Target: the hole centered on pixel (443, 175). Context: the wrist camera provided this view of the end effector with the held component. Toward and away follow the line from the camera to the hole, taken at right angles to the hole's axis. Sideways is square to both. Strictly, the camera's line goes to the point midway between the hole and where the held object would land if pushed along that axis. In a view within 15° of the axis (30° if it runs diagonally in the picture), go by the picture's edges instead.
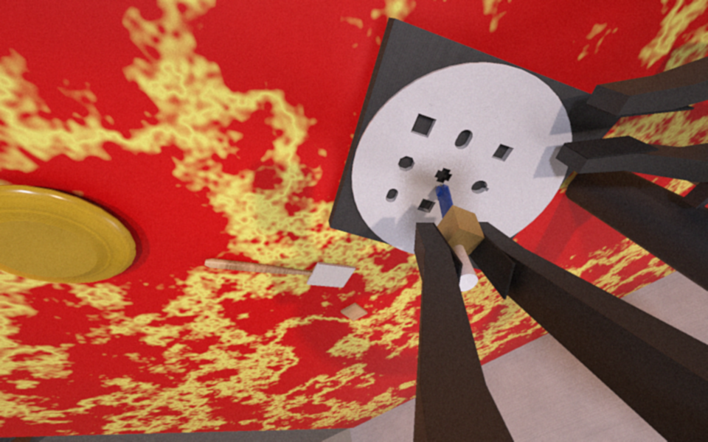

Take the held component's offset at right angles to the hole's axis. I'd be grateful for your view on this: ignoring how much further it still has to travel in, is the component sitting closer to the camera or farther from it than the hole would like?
farther
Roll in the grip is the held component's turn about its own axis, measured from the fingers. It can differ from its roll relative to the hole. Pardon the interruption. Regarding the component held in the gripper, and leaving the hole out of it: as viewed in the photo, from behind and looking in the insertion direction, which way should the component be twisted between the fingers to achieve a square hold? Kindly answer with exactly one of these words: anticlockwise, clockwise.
anticlockwise
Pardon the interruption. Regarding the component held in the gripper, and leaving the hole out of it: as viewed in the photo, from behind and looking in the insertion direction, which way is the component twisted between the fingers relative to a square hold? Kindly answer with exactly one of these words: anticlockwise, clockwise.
clockwise
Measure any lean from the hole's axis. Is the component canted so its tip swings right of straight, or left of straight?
Right
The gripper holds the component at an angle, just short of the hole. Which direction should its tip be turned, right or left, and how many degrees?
Left, 5 degrees
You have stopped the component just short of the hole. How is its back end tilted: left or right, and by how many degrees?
Left, 5°
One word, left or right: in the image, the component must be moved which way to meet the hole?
right
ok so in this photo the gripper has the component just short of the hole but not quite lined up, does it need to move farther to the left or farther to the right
farther to the right
